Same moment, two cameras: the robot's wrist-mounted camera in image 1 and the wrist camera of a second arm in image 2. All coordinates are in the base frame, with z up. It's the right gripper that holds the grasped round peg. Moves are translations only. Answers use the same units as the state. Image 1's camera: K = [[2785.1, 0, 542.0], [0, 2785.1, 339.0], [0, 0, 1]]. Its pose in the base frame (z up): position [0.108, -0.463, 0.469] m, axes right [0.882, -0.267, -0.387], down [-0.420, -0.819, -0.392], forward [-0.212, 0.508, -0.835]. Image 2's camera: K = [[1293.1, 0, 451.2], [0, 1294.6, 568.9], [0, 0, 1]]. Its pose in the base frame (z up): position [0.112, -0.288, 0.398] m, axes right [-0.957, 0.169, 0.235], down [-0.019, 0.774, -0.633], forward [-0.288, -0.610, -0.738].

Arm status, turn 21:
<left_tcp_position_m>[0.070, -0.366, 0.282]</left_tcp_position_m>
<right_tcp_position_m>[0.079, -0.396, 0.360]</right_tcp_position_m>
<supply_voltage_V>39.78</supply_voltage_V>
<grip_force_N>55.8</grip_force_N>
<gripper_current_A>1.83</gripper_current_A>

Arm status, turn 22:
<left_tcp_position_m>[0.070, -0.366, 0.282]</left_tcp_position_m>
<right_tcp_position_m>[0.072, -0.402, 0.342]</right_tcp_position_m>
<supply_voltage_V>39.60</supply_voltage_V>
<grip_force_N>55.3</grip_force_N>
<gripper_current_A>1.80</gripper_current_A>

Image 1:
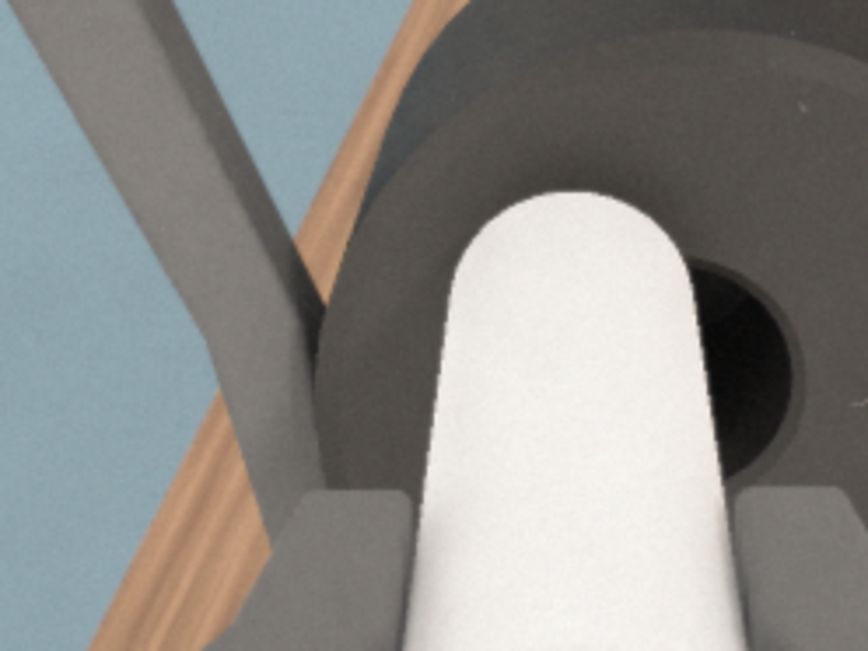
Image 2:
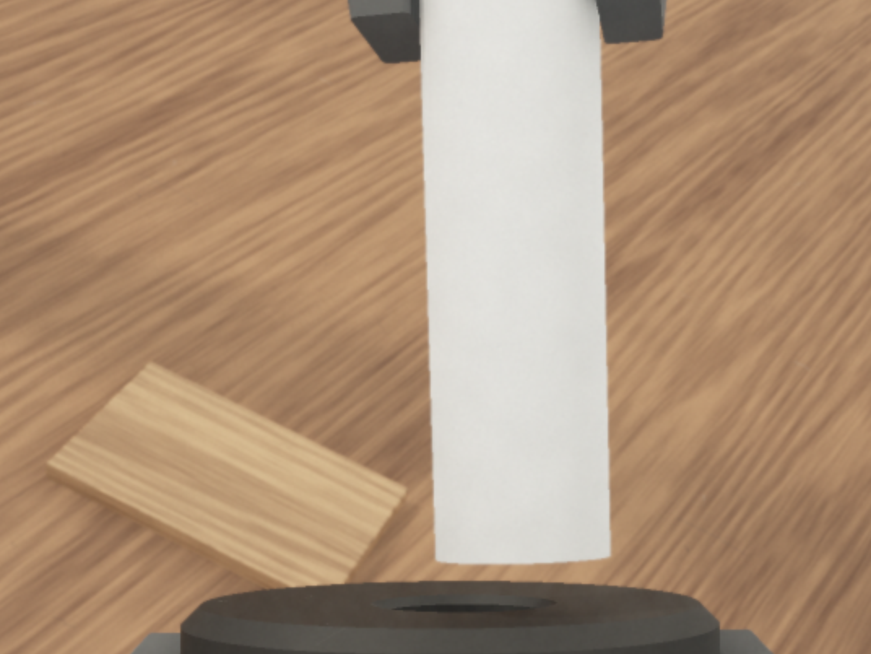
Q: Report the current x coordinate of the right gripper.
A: 0.072 m
